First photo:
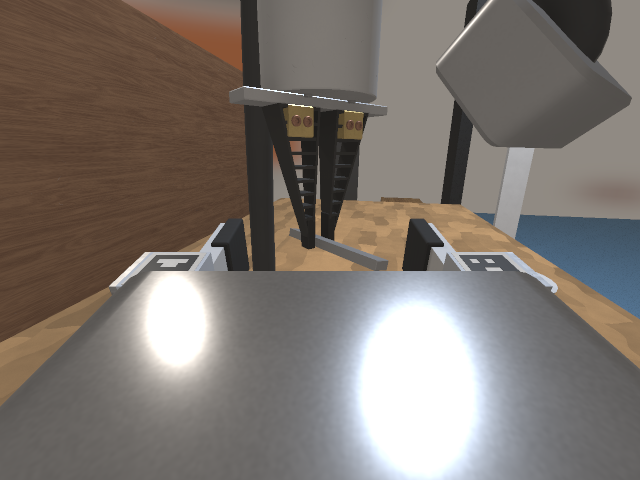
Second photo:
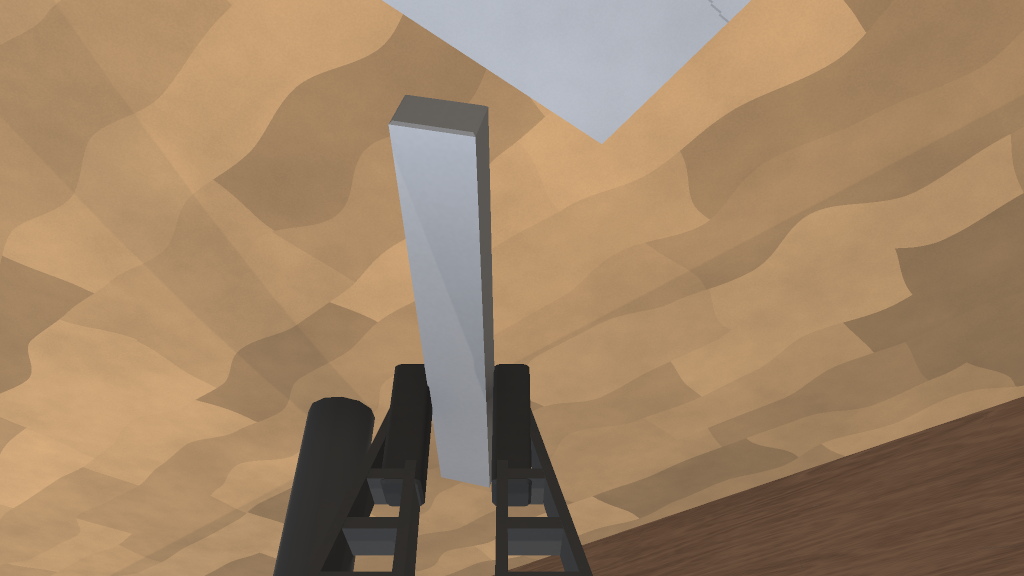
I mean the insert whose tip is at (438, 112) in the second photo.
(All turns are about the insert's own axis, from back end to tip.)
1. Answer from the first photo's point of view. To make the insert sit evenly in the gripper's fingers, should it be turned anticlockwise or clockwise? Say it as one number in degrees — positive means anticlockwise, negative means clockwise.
+13
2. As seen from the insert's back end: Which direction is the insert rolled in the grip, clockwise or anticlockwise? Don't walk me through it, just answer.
Anticlockwise
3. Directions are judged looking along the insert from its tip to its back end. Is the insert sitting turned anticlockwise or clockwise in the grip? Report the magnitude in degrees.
13° clockwise
